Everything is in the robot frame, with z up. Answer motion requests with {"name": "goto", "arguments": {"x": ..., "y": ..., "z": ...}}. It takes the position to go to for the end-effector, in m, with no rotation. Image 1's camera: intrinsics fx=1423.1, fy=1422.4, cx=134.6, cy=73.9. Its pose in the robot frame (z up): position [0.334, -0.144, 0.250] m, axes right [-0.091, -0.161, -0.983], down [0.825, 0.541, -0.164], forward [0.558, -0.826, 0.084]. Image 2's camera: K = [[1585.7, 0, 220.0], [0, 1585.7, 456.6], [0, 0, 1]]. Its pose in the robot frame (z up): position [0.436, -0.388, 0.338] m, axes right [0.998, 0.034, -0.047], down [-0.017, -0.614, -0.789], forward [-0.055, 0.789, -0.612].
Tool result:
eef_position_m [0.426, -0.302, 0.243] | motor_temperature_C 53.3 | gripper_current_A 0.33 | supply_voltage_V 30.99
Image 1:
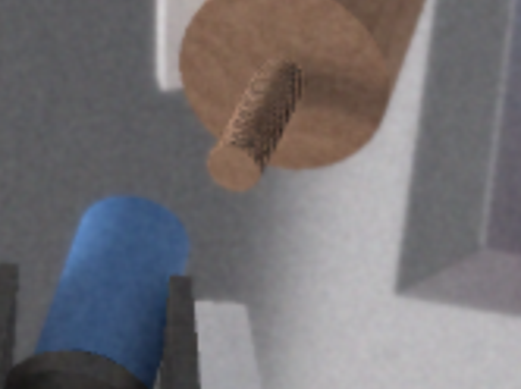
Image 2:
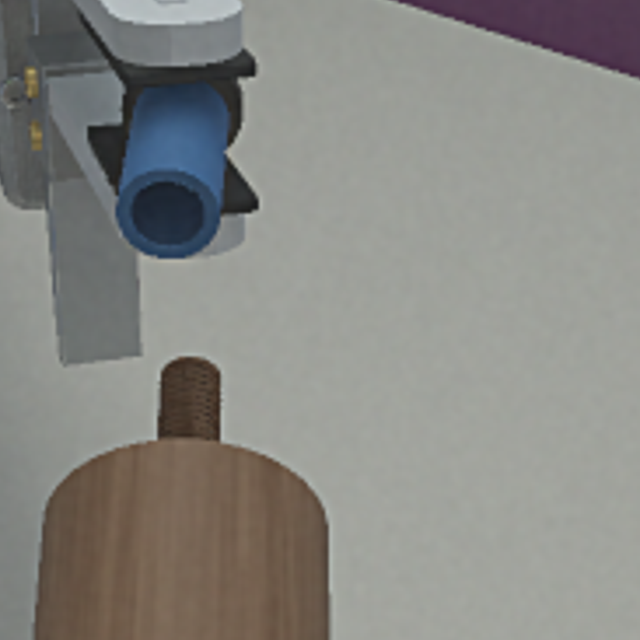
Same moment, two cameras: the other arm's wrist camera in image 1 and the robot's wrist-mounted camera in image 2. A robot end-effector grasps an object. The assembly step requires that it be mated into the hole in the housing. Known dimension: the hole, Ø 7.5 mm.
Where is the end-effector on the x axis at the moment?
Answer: 0.426
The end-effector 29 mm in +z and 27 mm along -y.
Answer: {"name": "goto", "arguments": {"x": 0.426, "y": -0.329, "z": 0.272}}
